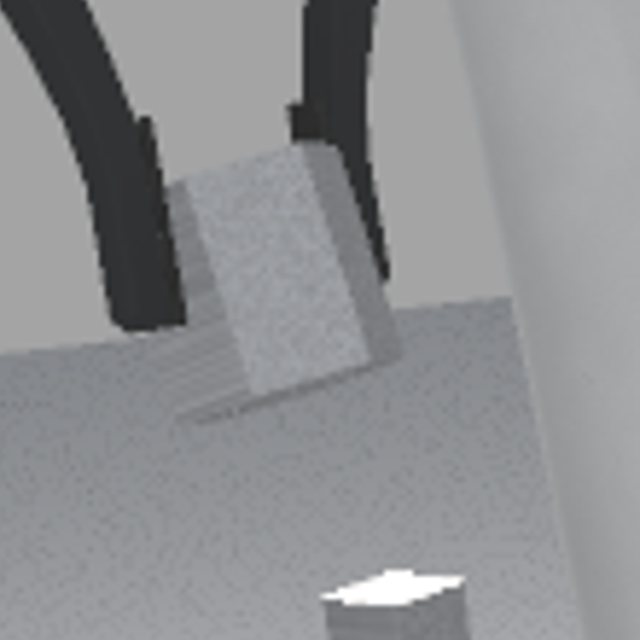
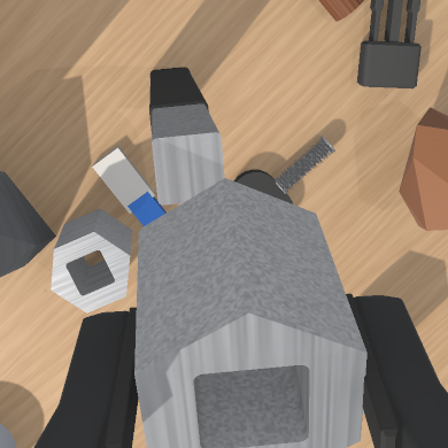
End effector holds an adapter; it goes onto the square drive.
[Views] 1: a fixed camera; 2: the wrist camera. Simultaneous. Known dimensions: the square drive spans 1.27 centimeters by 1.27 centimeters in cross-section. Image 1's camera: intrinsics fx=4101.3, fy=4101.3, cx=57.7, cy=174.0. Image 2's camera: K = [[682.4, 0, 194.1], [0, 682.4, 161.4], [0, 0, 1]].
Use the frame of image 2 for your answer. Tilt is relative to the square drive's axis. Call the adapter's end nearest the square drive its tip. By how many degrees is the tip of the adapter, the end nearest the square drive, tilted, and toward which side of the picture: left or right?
4.5° to the right
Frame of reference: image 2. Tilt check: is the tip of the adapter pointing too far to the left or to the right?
right
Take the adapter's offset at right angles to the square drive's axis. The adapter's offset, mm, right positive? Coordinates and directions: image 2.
3 mm
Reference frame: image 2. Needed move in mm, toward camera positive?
9 mm
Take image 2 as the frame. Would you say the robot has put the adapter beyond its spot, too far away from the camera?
Yes
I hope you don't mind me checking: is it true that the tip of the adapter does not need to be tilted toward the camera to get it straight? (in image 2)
Yes
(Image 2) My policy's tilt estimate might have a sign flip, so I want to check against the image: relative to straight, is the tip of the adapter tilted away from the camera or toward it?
The tip is tilted toward the camera.
